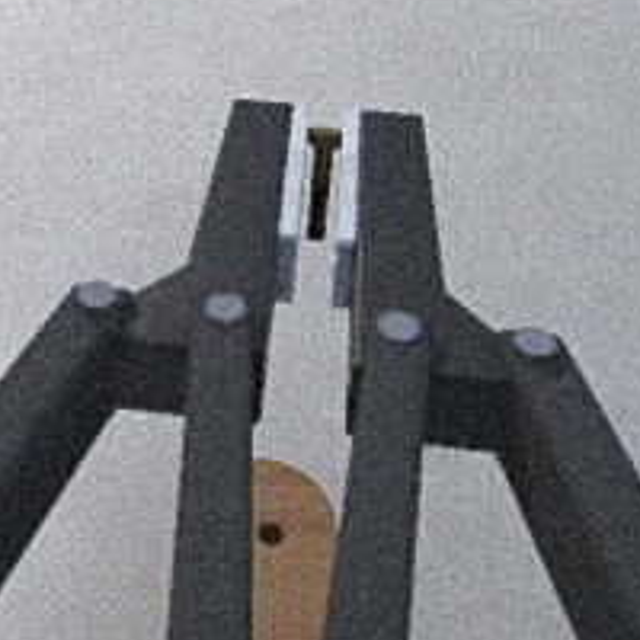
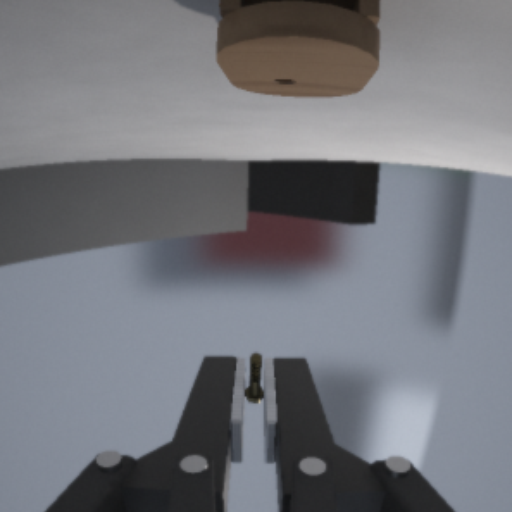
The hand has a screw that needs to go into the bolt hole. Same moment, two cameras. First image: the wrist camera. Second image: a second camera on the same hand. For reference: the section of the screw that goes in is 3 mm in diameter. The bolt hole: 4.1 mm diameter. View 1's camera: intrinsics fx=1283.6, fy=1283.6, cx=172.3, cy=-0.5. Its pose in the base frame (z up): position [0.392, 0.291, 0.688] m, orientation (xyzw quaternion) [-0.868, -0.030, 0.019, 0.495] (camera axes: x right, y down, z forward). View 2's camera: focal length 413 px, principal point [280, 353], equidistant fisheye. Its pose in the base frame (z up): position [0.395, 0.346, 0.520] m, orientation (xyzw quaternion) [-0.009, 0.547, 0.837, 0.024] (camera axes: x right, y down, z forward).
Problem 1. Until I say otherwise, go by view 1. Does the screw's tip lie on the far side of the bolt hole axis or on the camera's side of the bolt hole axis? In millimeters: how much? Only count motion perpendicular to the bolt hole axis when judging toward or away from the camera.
far side, 3.5 mm
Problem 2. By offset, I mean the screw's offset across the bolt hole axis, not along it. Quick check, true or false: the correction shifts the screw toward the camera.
True
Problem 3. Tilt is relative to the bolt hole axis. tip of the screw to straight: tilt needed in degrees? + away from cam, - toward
+24.3°
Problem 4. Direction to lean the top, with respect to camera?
Toward the camera.
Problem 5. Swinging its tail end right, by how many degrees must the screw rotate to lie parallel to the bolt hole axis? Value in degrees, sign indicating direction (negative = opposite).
-1.7
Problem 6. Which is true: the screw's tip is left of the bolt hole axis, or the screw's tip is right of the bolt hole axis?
right
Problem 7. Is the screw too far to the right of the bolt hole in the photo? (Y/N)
Y
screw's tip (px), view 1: [315, 238]
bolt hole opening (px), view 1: [271, 533]
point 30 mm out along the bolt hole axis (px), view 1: [278, 411]
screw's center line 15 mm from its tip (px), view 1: [324, 139]
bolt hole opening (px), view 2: [284, 81]
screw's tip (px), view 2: [256, 357]
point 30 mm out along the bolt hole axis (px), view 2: [278, 220]
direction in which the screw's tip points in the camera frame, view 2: [0.08, -0.67, -0.74]
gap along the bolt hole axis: 63.1 mm
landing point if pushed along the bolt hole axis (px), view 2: [264, 84]
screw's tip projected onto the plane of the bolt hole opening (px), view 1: [295, 519]
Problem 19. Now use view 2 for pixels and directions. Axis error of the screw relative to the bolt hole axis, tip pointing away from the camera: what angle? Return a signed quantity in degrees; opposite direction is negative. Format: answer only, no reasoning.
-24.3
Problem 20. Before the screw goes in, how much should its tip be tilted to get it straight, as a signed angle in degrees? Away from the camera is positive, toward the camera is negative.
+24.3°
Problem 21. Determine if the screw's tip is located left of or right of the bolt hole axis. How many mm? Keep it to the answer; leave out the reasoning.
left, 4.0 mm
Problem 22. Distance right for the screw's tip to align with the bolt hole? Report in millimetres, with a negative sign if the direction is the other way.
+4.0
